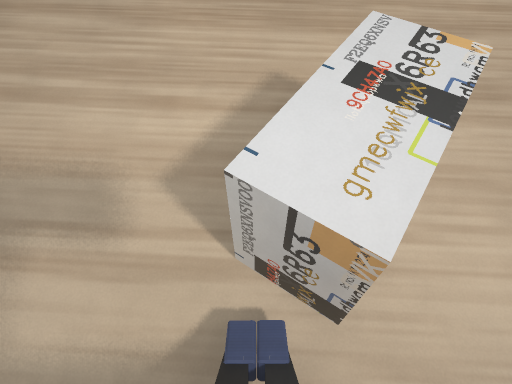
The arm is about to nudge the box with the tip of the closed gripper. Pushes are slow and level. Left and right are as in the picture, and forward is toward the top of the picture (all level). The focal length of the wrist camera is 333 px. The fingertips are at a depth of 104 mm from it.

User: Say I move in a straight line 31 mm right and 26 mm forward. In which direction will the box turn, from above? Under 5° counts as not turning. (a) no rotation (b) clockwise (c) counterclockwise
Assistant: c

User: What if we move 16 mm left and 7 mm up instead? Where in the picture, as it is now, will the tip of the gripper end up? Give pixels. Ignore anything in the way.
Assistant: (200, 323)

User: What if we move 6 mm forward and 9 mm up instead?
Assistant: (256, 301)
